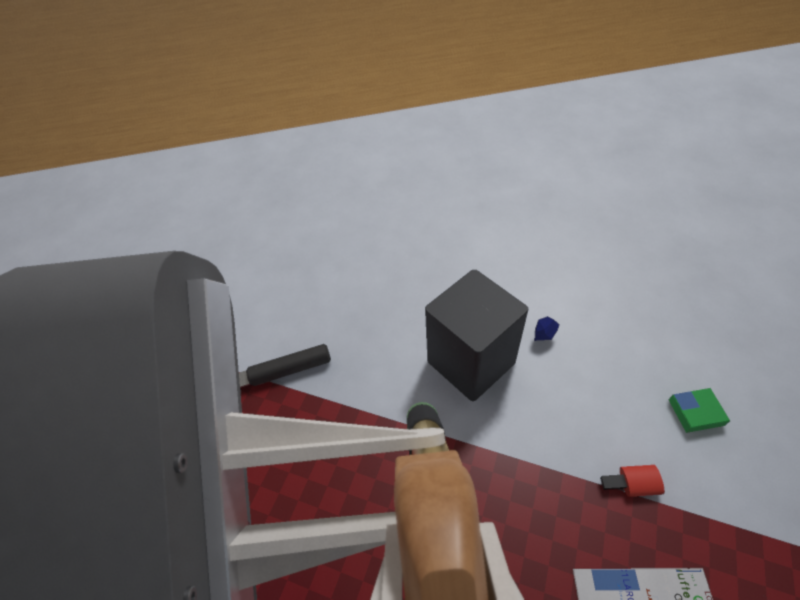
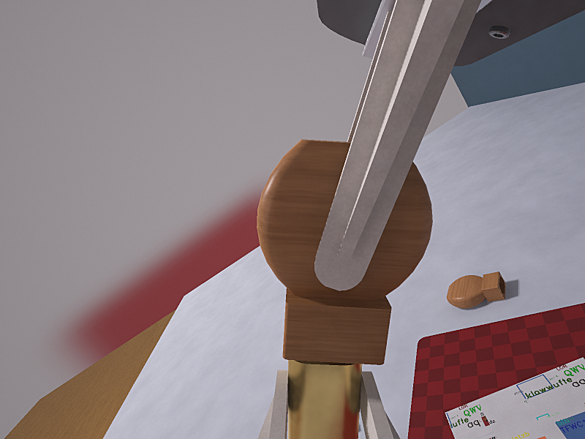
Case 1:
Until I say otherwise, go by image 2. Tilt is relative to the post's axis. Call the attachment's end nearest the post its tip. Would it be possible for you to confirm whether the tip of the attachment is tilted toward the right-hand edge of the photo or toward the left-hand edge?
It is tilted toward the left-hand edge.
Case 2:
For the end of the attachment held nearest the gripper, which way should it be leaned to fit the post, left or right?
left
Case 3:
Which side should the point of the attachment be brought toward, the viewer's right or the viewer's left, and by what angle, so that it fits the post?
The viewer's right, 3°
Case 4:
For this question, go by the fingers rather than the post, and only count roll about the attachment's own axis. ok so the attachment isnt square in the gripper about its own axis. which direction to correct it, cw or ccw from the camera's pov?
cw
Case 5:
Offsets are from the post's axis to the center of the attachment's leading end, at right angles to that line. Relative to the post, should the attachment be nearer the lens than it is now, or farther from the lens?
Farther
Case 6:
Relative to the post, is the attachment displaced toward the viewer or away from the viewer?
Toward the viewer
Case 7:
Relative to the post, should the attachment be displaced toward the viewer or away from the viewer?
Away from the viewer
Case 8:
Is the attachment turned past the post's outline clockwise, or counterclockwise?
counterclockwise
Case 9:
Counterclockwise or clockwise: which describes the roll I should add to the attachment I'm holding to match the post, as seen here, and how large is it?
Clockwise, 3°.
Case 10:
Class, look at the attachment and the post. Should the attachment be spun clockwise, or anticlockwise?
clockwise
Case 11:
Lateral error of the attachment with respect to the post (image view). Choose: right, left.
Right
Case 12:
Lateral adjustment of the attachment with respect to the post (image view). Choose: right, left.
Left
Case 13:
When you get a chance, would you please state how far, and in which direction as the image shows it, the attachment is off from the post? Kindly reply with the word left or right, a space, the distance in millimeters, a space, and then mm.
right 1.5 mm
